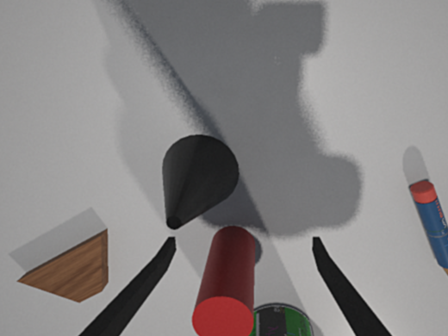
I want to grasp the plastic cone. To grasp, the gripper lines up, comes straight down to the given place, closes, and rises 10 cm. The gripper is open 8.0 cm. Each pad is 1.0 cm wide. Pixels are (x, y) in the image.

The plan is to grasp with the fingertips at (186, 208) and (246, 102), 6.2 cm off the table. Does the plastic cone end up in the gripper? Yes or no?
No
